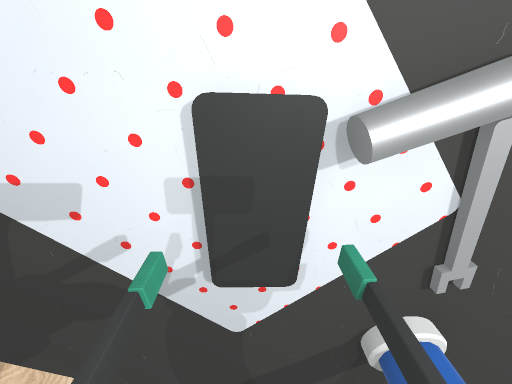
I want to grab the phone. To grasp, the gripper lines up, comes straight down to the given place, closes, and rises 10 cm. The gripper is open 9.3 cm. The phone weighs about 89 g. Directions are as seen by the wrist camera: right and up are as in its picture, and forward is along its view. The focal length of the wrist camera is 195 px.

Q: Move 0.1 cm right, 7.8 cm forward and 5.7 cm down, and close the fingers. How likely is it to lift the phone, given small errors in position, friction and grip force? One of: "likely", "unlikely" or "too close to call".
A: unlikely

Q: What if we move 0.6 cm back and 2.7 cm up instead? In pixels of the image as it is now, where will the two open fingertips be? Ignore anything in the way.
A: [160, 211] and [344, 206]

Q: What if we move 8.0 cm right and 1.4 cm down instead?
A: [316, 286] and [486, 279]
